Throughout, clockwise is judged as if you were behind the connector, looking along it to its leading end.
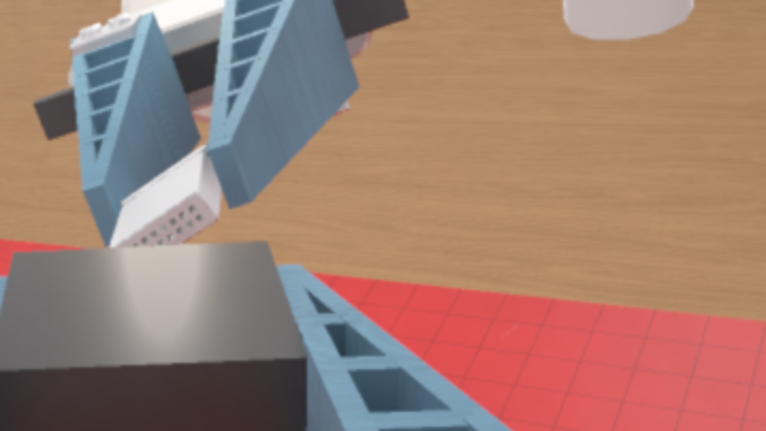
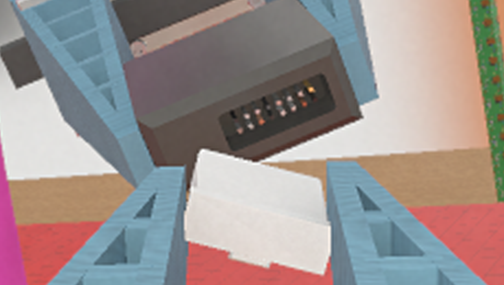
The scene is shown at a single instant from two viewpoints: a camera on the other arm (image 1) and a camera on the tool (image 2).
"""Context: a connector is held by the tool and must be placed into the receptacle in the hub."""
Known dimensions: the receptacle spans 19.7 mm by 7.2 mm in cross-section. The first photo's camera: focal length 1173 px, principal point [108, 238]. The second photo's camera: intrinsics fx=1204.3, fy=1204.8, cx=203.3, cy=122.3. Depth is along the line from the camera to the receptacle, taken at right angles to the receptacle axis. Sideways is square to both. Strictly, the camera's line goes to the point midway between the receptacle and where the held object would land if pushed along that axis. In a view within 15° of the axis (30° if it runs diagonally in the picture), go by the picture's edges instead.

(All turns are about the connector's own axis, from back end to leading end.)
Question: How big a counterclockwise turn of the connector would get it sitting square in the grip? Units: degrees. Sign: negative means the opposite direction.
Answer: 17

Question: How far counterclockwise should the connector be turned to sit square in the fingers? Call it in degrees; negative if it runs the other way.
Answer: 17
